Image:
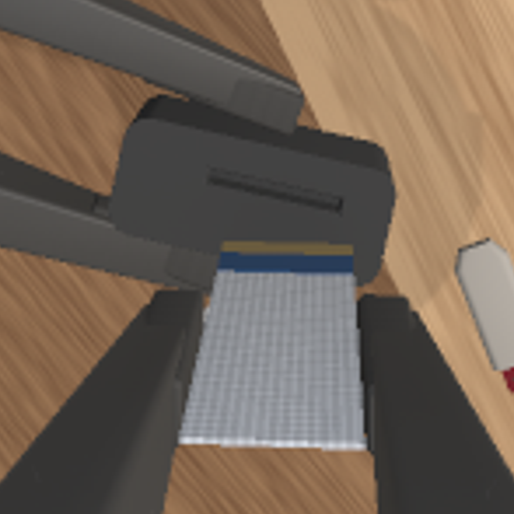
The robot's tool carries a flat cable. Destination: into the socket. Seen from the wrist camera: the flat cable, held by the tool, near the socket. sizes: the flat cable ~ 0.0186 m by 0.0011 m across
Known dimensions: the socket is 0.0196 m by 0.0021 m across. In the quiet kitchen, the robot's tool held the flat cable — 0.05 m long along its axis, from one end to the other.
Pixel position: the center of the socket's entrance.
[273, 191]

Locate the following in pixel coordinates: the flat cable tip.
[287, 246]

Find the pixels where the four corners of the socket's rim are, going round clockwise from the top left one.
[209, 169], [341, 199], [338, 213], [206, 183]

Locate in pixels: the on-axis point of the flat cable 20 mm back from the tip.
[282, 308]

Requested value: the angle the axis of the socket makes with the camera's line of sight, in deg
17

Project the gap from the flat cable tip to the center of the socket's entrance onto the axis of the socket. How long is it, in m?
0.0002 m

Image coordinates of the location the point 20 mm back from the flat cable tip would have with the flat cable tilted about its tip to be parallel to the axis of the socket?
[283, 302]

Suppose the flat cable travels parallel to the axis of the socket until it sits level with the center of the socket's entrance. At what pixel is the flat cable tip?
[287, 245]

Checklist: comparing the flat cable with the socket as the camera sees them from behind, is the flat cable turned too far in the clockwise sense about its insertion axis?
No

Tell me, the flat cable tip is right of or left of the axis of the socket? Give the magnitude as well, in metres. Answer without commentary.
0.0027 m right

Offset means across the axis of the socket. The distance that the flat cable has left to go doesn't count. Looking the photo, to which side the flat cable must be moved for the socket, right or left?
Left

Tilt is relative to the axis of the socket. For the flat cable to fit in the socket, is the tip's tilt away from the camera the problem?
No

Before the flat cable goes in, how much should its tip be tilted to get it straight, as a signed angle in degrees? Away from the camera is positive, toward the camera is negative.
+3°

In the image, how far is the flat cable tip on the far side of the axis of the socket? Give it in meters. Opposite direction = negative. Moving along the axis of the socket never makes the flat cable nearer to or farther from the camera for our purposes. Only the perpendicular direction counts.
0.0077

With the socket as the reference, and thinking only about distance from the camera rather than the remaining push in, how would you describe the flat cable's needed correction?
Closer to the camera
